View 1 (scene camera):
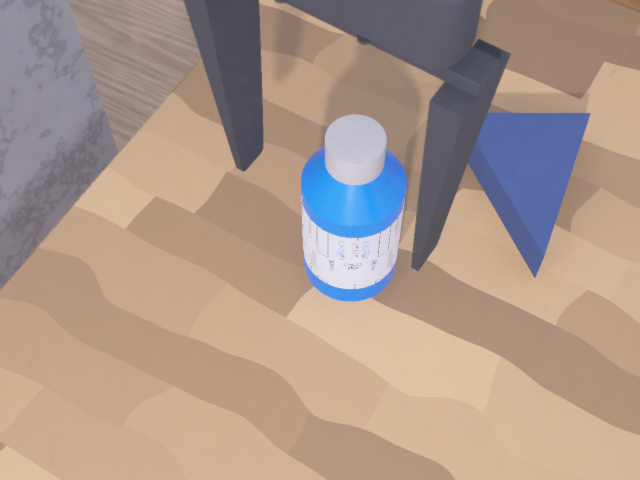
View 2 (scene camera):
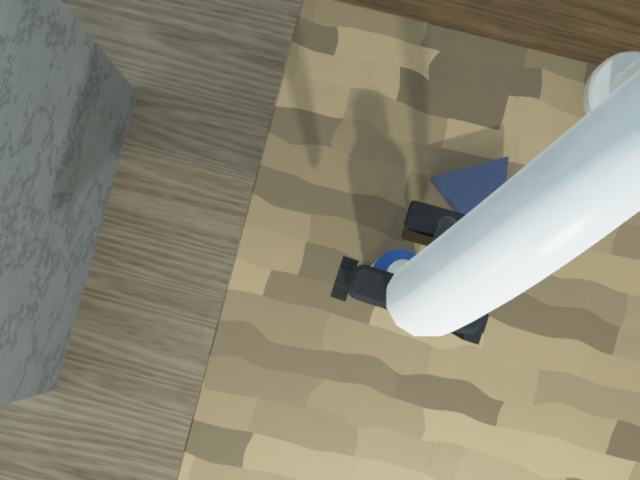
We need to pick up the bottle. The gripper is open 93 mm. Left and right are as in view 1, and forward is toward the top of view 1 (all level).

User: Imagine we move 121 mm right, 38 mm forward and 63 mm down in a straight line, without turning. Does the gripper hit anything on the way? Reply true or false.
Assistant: true
